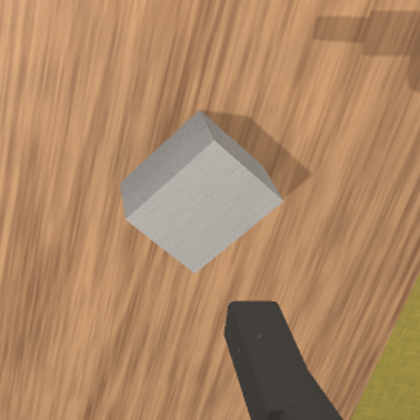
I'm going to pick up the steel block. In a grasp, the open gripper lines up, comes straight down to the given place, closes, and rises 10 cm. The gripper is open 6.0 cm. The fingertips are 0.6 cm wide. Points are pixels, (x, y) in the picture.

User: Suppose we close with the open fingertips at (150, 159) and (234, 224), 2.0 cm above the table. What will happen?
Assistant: It's held firmly, and lifts cleanly.
